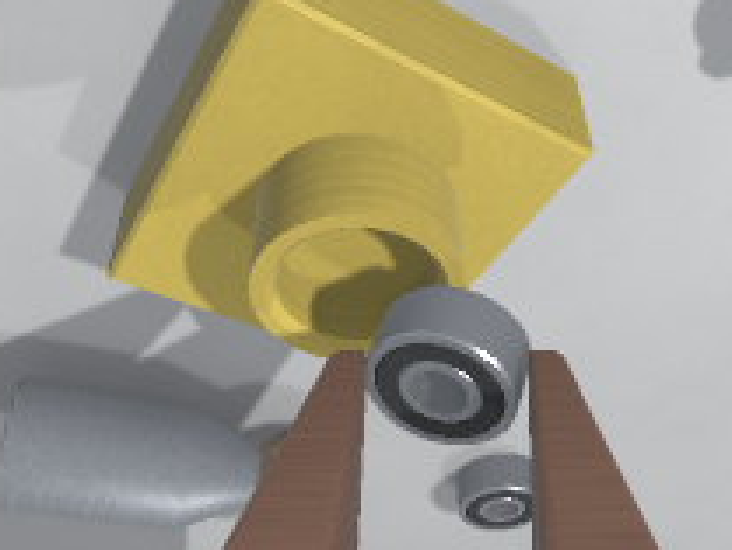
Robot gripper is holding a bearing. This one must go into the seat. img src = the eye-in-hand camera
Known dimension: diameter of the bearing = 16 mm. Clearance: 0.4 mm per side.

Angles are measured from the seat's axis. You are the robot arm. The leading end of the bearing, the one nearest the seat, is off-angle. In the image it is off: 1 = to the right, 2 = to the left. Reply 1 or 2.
1
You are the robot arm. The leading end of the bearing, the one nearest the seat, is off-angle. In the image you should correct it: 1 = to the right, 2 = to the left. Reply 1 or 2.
2
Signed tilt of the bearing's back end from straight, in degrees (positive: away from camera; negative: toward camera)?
-6°
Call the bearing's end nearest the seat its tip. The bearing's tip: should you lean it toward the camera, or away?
toward
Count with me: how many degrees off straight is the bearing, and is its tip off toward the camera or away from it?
6 degrees, away from the camera.
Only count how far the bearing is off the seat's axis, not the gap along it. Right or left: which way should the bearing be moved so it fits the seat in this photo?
left
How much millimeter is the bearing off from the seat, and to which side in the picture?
10.0 mm to the right
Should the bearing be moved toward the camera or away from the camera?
toward the camera
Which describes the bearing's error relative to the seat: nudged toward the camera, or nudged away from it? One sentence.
It's nudged away from the camera.
